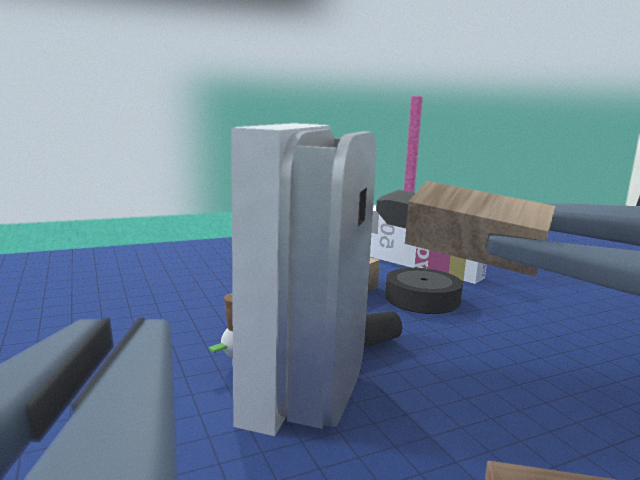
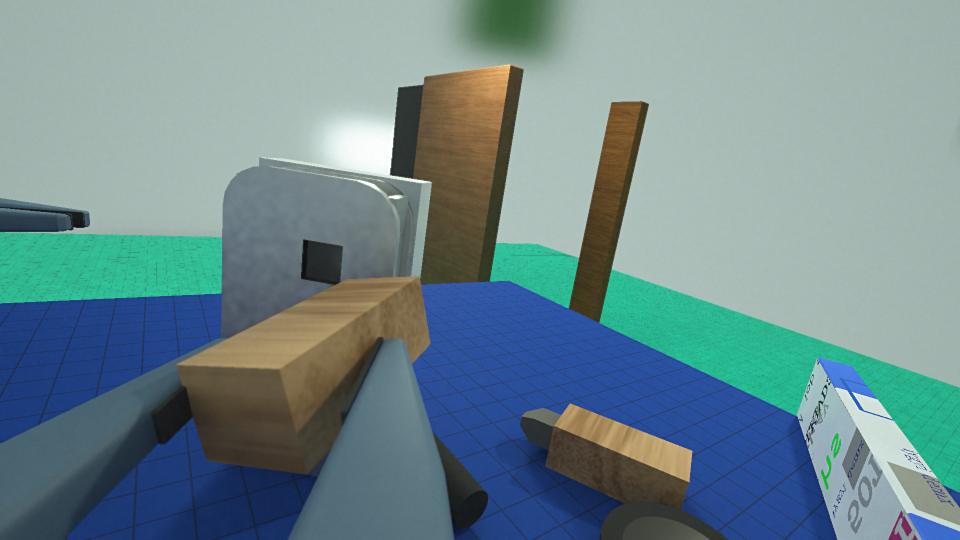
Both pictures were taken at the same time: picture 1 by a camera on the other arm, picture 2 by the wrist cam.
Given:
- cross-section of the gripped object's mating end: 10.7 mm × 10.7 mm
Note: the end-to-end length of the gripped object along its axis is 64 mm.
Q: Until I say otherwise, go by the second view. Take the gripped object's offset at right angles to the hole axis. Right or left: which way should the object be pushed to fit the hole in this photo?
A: It should be pushed to the left.
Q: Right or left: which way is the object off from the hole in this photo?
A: It's off to the right.
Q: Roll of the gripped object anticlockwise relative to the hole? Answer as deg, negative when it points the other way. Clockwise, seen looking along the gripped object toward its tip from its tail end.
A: 15
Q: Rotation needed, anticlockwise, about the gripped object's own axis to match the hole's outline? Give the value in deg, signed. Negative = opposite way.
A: -15
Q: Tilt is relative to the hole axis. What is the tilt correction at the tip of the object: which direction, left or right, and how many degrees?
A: Left, 11°
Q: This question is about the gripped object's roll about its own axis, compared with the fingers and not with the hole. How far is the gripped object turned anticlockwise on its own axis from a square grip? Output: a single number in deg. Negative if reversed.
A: 7
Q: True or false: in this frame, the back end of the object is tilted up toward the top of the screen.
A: False
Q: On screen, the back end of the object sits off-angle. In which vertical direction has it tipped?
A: Down
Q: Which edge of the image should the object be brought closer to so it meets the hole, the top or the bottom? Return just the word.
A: top
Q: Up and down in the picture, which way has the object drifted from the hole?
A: Down
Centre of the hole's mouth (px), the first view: x=362, y=206
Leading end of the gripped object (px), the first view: x=378, y=203
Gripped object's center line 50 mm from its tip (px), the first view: x=506, y=231
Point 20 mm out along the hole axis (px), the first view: x=420, y=212
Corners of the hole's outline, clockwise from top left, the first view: x=359, y=192, x=367, y=187, x=364, y=220, x=357, y=227
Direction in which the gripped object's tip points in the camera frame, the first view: [-0.88, -0.24, 0.41]
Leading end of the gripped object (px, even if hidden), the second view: x=415, y=292
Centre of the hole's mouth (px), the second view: x=321, y=262
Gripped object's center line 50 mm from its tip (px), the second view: x=298, y=376
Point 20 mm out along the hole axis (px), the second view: x=285, y=278
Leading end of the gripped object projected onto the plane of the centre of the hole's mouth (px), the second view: x=415, y=291
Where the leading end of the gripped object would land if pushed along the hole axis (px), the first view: x=376, y=203
